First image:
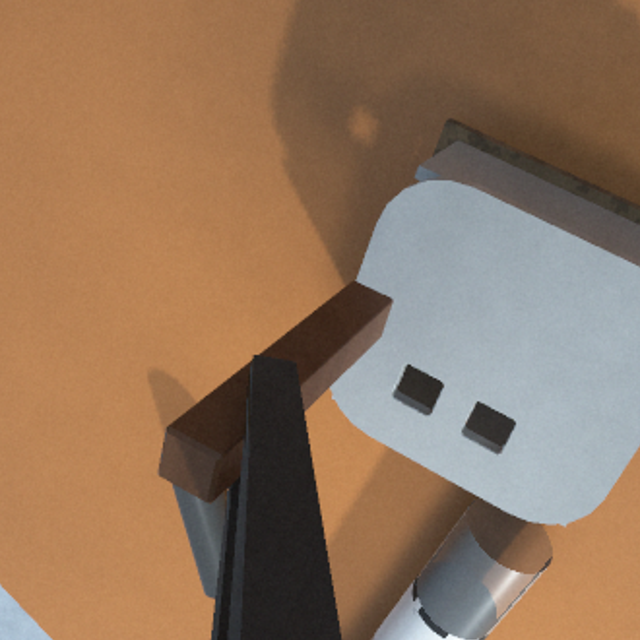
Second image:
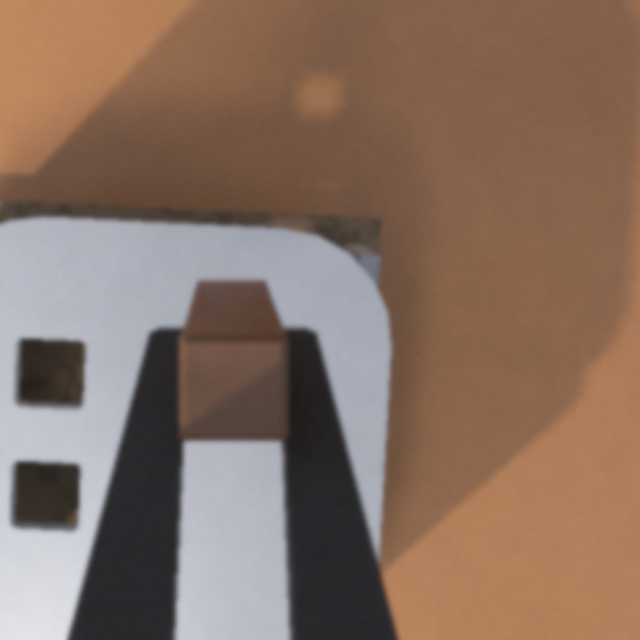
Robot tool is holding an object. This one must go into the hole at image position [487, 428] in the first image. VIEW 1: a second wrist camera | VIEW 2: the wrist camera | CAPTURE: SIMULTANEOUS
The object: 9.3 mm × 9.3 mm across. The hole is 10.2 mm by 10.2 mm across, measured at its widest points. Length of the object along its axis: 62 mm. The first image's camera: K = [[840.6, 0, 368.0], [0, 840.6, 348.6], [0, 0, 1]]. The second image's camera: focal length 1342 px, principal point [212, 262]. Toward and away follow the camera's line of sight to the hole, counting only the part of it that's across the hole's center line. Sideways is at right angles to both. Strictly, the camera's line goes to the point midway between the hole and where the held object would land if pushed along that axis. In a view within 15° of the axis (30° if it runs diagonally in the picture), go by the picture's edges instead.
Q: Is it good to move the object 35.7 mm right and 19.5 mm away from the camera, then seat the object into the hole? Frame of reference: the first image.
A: Not yet. Turn the object 2.7° clockwise, as seen from its back end. Then make that move, and push it straight in.
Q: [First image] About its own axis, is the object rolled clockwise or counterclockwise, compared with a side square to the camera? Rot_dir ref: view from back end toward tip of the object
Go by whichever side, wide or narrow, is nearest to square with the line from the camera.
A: counterclockwise
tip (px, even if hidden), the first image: [368, 308]
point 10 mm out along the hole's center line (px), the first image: [475, 449]
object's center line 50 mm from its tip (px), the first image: [233, 426]
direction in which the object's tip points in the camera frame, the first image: [0.40, -0.39, 0.83]
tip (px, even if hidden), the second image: [231, 314]
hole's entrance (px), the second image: [45, 495]
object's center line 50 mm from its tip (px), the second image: [233, 368]
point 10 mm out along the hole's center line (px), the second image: [36, 513]
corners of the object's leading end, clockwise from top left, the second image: [201, 283], [262, 284], [262, 344], [201, 344]
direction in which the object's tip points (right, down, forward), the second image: [0.01, -0.06, 1.00]
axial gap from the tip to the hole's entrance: 22.2 mm
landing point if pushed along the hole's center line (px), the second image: [231, 297]
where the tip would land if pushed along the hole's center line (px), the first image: [407, 271]
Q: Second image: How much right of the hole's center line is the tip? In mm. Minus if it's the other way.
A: 27.7
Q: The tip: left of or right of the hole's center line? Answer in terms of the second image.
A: right
